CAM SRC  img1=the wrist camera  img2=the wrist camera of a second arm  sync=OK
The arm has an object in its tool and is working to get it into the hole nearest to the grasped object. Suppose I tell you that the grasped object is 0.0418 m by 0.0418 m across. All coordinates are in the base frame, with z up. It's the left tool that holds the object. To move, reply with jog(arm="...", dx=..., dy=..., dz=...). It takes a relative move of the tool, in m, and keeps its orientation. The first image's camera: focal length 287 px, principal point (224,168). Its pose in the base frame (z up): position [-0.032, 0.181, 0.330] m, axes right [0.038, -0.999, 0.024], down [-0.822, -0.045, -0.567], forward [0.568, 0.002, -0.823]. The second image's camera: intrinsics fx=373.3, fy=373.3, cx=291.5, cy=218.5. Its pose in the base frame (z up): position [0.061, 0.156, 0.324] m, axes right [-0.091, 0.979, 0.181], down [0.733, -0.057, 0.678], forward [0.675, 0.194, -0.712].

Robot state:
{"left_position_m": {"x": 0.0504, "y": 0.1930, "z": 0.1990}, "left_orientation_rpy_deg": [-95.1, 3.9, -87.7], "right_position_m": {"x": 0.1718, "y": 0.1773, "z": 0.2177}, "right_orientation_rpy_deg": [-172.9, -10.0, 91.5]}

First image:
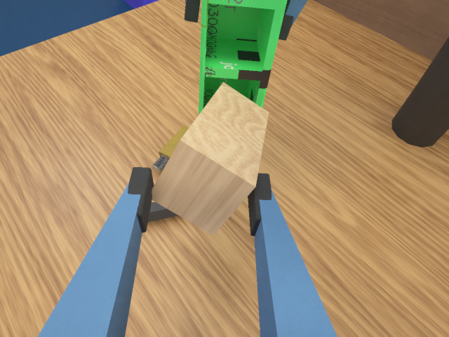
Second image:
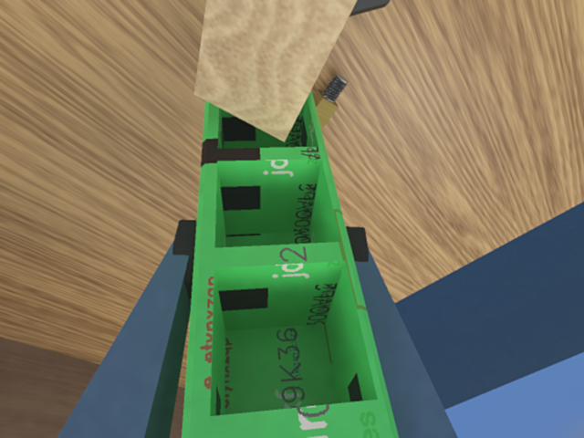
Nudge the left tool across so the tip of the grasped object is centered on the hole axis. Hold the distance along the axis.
jog(arm="left", dx=0.0010, dy=0.0022, dz=0.0086)
